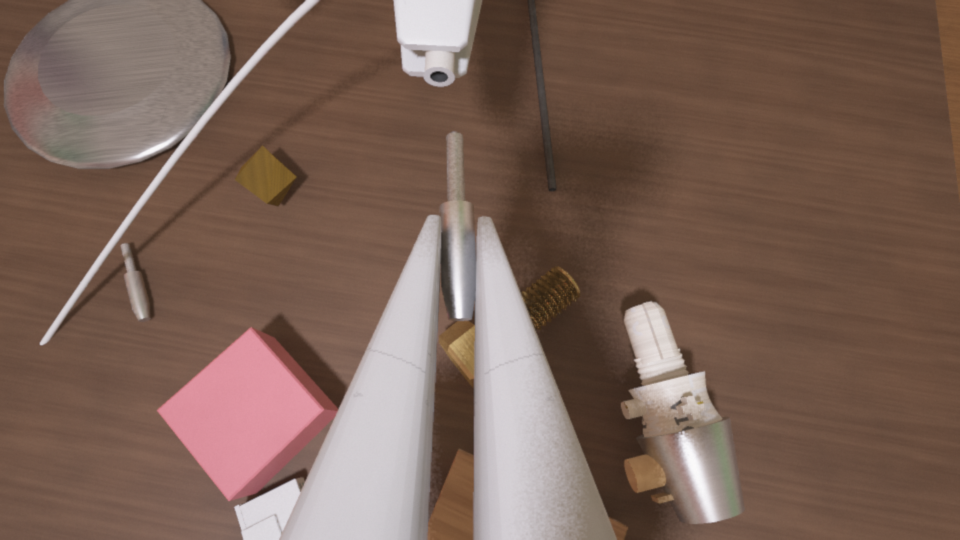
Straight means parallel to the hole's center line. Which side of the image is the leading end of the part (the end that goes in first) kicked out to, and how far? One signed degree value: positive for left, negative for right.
4°

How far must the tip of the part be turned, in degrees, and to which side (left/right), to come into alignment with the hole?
4 degrees, right

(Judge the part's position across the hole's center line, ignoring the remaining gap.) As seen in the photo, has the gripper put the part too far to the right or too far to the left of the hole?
It has put it too far to the right.

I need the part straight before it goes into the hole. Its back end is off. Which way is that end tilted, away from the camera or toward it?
Away from the camera.

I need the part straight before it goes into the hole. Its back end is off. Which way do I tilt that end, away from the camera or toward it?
Toward the camera.
